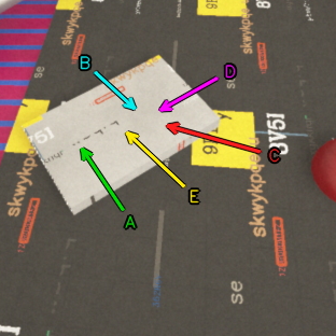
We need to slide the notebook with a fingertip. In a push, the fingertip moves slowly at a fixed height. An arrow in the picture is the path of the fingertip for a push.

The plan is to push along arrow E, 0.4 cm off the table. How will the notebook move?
It slides along with almost no turn.
